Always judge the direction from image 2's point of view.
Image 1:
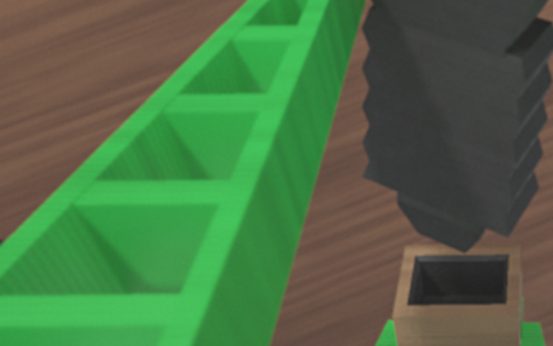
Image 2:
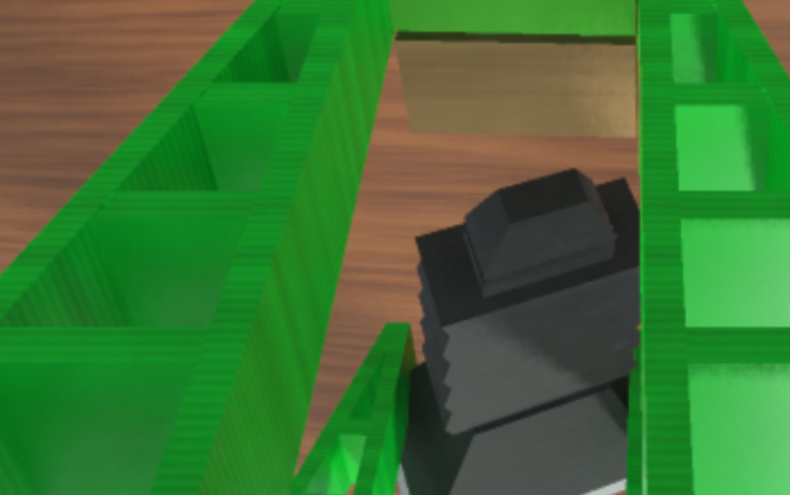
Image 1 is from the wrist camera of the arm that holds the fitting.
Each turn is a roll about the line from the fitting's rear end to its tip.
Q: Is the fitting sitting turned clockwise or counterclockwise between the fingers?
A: Counterclockwise

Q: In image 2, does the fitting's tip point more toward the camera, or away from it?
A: Toward
